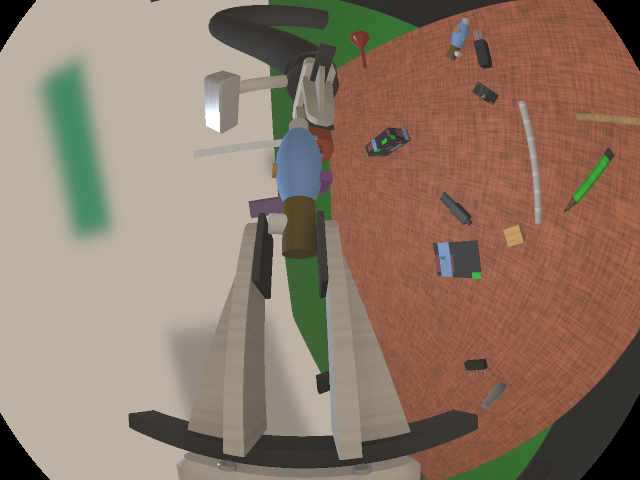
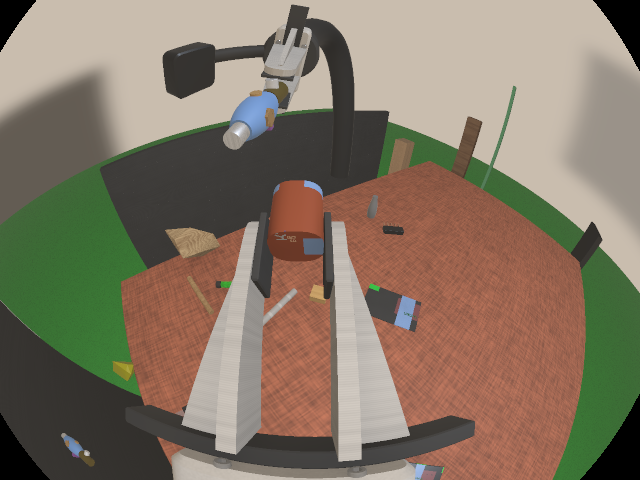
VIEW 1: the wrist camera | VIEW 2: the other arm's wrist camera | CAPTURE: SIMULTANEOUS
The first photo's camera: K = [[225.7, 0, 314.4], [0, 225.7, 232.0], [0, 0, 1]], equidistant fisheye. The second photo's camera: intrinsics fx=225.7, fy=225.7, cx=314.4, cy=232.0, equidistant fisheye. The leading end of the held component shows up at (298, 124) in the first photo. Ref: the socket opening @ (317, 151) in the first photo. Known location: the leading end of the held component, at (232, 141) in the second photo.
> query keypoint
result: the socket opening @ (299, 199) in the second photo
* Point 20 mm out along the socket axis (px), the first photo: (319, 172)
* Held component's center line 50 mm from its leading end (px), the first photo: (299, 213)
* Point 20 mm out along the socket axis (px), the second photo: (301, 167)
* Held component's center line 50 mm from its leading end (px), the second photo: (270, 98)
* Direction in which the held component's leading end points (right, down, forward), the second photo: [-0.19, 0.80, -0.57]
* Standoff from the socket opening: 19.0 mm
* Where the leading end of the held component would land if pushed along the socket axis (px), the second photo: (219, 170)
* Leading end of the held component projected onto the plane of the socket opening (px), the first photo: (299, 108)
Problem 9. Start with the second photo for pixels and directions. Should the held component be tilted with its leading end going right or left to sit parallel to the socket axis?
Right
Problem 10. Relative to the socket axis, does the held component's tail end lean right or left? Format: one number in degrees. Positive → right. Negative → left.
+11
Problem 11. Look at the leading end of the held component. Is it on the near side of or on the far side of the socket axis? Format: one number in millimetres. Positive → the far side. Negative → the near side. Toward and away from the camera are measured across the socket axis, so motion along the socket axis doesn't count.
-7.5
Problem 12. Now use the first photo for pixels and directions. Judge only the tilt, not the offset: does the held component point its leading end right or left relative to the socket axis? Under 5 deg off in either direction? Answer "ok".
ok
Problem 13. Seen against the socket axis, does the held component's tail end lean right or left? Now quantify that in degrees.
0 deg
